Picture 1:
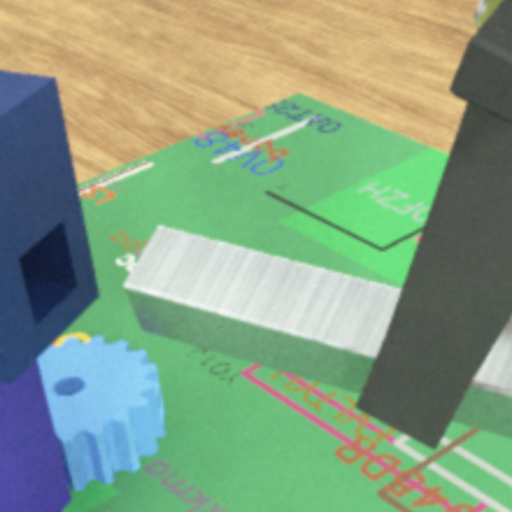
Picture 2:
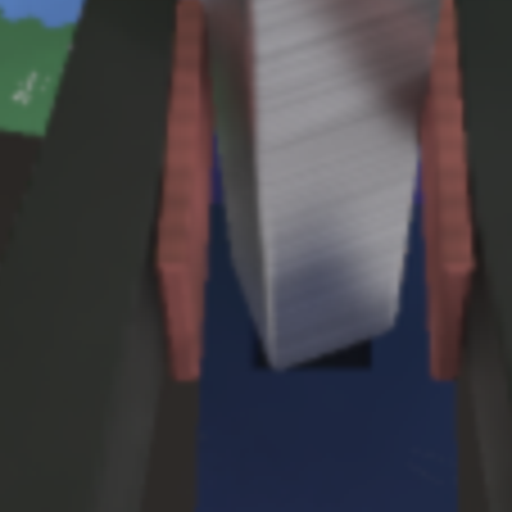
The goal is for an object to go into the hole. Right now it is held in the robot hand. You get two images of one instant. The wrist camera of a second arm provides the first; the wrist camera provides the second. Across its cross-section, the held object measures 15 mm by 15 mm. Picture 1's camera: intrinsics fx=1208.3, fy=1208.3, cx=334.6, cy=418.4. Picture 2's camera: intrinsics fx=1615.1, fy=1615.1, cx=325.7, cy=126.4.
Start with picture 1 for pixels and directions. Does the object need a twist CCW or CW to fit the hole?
It needs a 20° twist CW.
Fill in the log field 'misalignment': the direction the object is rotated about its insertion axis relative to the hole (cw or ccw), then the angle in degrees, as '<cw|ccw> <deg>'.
ccw 20
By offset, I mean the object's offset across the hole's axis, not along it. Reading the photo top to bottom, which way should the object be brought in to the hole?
Toward the bottom
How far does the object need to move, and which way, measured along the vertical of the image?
3 mm toward the bottom
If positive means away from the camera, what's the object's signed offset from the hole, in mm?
-2 mm
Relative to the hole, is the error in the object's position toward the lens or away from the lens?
Toward the lens
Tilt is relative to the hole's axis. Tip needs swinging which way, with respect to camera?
Away from the camera.
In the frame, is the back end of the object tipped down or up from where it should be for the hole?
down
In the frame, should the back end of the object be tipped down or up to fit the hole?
up
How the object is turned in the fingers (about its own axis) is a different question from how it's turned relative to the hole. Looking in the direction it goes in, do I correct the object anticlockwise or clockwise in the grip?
clockwise
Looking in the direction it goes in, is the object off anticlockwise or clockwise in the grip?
anticlockwise
